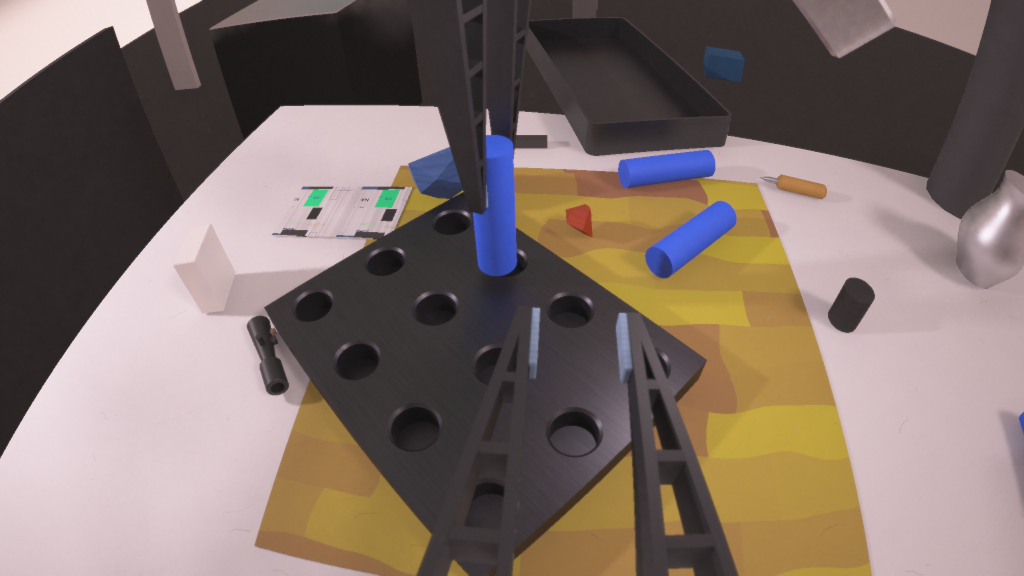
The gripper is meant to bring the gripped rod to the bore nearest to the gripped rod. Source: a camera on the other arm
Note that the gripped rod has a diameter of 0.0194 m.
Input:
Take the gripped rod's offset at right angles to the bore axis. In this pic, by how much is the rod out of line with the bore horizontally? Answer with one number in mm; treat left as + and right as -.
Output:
+4.3 mm
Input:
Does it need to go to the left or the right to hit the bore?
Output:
right
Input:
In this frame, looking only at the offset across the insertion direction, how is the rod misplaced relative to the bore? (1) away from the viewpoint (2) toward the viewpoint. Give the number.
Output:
2
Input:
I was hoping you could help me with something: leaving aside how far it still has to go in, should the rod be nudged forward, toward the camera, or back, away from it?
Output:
back
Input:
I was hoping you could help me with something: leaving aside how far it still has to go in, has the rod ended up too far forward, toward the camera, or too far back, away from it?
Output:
forward
